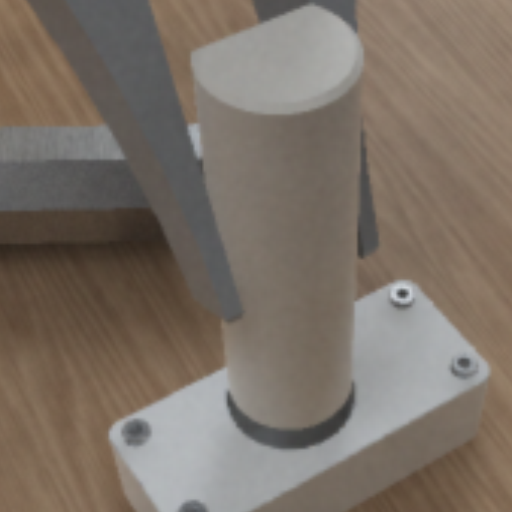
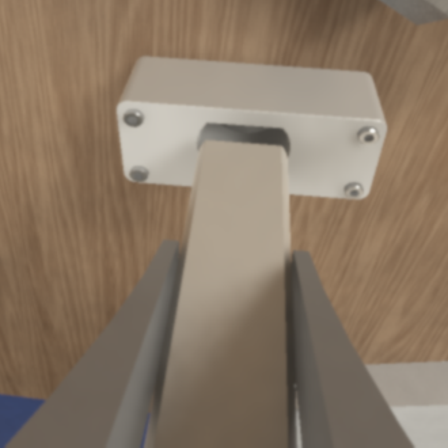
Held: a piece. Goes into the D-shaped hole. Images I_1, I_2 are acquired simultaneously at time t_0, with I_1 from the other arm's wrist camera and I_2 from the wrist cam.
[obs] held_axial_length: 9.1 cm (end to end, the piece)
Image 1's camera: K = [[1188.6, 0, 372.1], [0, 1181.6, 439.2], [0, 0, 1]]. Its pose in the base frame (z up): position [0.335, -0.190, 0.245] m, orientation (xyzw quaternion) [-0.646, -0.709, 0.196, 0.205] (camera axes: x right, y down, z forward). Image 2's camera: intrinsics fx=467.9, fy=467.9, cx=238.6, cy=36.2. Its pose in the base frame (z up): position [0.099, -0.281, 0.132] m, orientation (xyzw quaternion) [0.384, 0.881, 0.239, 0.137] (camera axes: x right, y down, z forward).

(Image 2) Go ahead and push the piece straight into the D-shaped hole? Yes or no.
Yes. It's lined up and straight, so guide it straight in.
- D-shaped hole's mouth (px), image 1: (290, 394)
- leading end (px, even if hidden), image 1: (290, 381)
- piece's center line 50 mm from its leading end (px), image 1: (284, 225)
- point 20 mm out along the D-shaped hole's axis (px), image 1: (288, 340)
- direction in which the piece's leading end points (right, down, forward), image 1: [-0.04, 0.54, 0.84]
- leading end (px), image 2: (242, 158)
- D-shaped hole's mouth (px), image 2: (243, 146)
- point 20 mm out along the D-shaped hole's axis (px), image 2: (239, 198)
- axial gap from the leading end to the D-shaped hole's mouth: 5.2 mm
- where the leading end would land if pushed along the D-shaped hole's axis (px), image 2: (243, 146)
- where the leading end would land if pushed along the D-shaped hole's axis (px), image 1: (290, 394)
